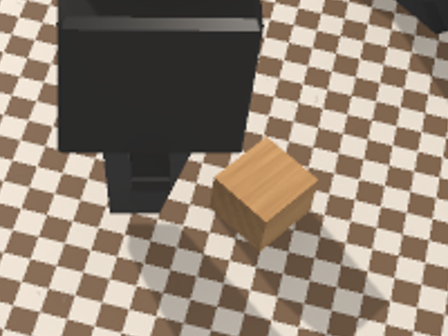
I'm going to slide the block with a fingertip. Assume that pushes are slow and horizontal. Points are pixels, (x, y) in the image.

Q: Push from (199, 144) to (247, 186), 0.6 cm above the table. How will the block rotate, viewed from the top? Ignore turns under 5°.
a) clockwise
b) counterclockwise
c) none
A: c
